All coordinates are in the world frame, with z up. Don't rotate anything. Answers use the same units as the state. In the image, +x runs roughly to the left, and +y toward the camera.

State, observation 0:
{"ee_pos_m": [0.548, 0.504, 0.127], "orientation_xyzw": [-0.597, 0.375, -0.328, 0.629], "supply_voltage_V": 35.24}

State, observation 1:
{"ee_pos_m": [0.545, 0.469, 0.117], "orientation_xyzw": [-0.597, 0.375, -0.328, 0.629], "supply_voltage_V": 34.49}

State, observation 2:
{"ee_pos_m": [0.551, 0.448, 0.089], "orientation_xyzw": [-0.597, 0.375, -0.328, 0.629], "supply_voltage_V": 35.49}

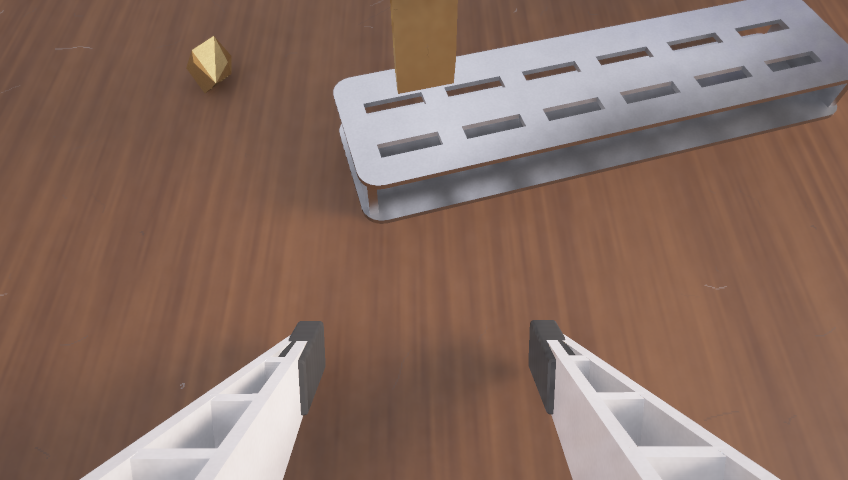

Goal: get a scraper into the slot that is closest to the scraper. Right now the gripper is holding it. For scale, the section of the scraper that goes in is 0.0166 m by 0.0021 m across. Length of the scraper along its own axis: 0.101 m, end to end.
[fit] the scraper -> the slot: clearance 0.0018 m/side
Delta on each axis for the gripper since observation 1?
[0.006, -0.021, -0.028]

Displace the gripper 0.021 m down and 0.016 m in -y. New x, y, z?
[0.551, 0.432, 0.068]

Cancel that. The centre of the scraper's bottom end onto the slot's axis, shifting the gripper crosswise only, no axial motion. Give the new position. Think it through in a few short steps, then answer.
Now at [0.551, 0.448, 0.089]
Move by [0.005, -0.001, 0.000]
x: 0.551 + 0.005 = 0.556
y: 0.448 - 0.001 = 0.447
z: 0.089 + 0.000 = 0.089
=> [0.556, 0.447, 0.089]
